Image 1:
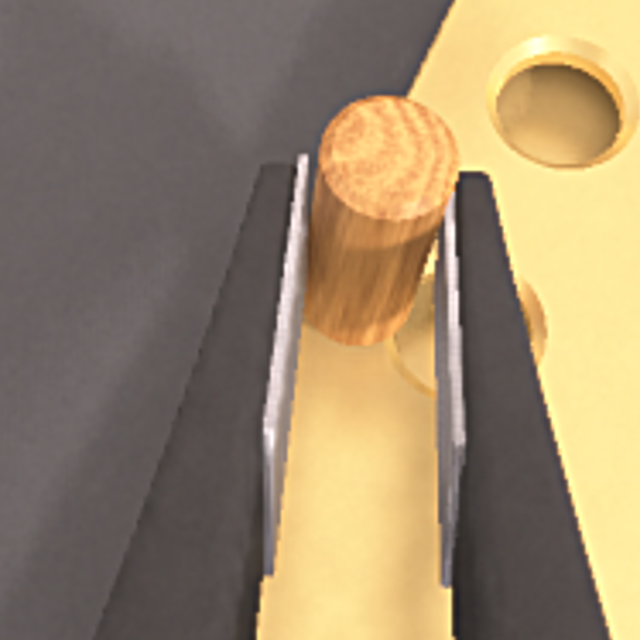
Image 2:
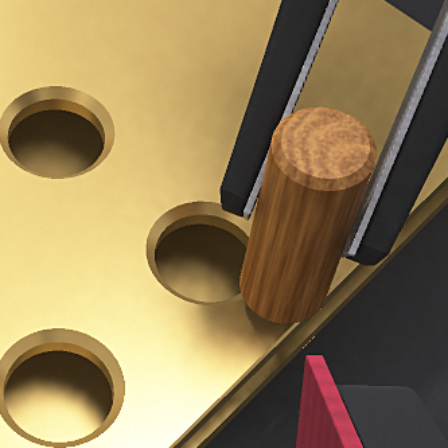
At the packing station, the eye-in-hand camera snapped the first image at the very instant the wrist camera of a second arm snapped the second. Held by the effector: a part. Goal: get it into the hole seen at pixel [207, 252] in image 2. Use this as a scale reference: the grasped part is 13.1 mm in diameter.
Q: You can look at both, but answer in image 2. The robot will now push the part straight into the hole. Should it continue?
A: No. Swing the part's top 3 degrees to the right, pivoting on its tip. Move the part 13 mm to the left and 3 mm away from the viewer. Then push it straight in.
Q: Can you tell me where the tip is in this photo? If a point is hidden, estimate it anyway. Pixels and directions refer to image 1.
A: [355, 295]
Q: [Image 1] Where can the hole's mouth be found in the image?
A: [463, 326]
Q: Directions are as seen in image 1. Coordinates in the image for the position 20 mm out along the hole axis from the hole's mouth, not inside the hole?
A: [487, 259]
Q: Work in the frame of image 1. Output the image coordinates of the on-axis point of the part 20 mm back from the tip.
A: [373, 223]
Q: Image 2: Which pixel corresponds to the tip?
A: [282, 289]
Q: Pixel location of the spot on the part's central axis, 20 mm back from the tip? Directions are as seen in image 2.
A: [304, 214]
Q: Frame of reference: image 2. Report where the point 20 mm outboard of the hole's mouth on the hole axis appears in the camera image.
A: [227, 175]
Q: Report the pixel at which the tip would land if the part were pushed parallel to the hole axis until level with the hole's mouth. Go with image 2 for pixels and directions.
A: [280, 293]
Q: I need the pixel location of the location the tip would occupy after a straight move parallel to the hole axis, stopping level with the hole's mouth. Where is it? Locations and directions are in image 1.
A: [354, 299]
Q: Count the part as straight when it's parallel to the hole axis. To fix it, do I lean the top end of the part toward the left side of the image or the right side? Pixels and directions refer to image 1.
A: Left side
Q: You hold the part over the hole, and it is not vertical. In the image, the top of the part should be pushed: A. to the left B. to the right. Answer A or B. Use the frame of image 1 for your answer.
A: A
